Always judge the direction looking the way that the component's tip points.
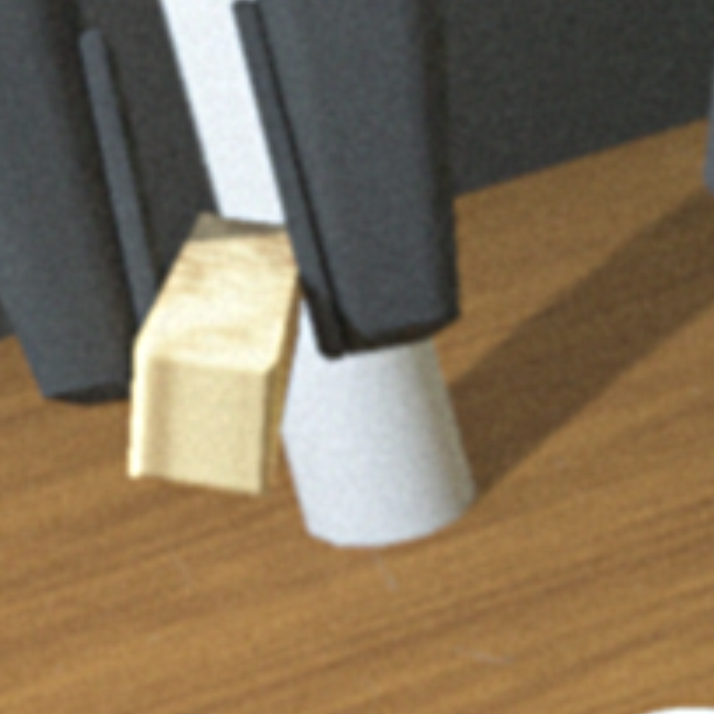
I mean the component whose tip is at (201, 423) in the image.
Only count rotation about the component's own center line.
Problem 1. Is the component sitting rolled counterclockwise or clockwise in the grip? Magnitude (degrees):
Counterclockwise, 18°

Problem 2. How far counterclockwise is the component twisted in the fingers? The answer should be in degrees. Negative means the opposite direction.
18
